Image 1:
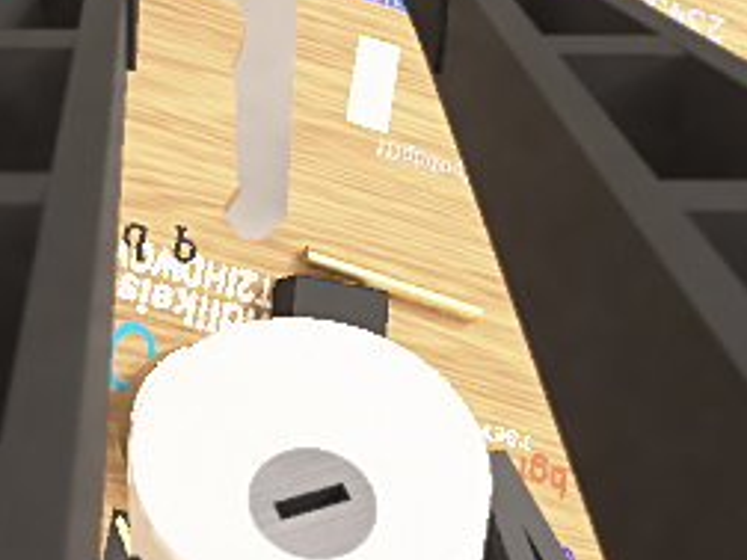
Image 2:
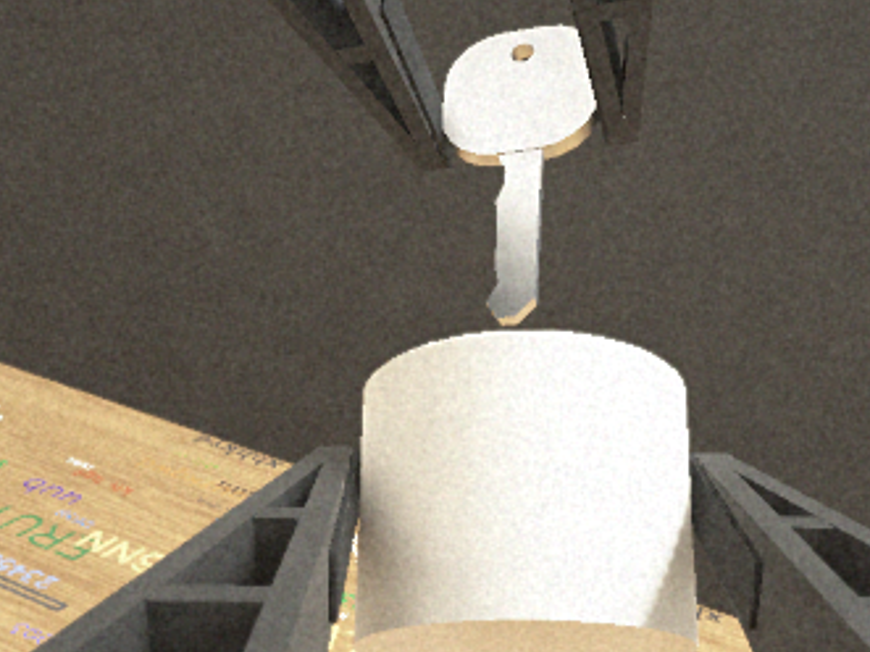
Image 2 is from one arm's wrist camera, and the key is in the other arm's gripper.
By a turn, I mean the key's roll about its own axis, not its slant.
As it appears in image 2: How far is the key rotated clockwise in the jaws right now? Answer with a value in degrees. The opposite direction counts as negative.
0
